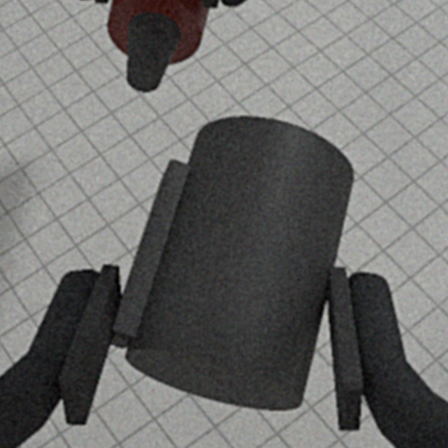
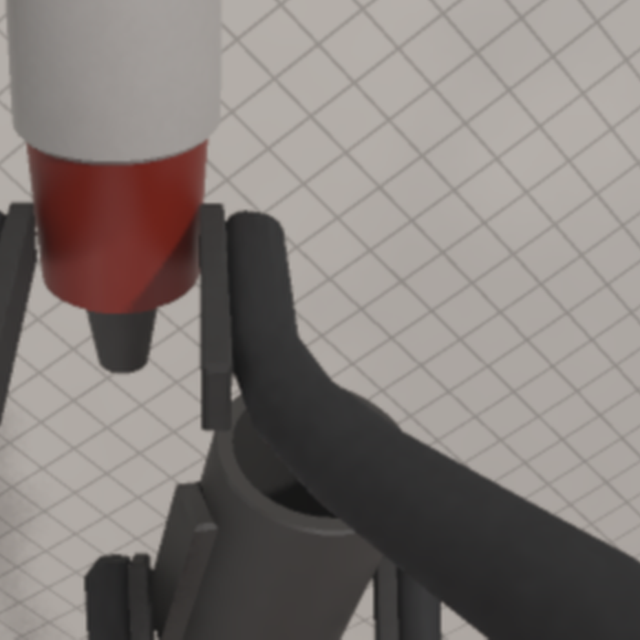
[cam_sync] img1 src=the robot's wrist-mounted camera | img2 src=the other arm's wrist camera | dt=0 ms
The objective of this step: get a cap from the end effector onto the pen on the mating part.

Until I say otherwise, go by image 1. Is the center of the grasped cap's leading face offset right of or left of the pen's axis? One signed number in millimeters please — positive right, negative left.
18
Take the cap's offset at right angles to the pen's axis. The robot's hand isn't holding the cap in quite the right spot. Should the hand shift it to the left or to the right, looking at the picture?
It should shift it to the left.
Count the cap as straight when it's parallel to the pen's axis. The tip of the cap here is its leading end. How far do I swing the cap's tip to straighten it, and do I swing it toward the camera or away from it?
11°, away from the camera
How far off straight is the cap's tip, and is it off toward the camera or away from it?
11°, toward the camera
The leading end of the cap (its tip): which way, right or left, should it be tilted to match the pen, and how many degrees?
Left, 8°
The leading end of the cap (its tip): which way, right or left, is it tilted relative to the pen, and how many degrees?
Right, 8°
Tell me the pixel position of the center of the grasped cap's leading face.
(274, 159)
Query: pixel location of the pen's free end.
(143, 81)
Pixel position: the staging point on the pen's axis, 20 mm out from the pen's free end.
(117, 201)
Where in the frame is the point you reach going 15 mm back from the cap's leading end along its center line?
(244, 268)
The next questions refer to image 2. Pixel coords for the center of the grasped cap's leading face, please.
(317, 451)
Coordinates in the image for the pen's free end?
(123, 359)
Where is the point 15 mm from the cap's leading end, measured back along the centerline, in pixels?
(283, 540)
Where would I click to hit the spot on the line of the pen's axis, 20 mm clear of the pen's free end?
(129, 517)
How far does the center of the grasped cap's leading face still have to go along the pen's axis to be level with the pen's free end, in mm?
12 mm
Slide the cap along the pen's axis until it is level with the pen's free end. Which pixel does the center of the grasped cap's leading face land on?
(323, 355)
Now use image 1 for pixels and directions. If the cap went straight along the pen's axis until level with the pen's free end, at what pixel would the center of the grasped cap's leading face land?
(280, 91)
